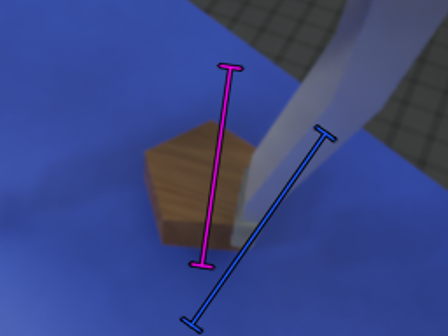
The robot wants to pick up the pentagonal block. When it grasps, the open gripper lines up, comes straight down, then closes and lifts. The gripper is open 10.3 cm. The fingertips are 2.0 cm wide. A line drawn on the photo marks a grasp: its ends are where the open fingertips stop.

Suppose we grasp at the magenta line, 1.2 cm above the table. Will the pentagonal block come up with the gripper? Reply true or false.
true
